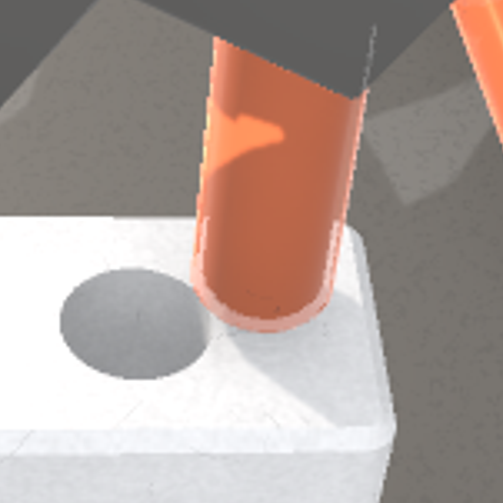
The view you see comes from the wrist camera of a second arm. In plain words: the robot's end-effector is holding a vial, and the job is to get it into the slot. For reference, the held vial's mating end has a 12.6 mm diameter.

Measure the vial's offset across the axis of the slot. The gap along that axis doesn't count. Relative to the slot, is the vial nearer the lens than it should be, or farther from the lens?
Farther
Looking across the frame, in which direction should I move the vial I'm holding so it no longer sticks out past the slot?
To the left.
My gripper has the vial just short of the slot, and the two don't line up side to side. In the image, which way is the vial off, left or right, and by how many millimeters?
Right, 10 mm
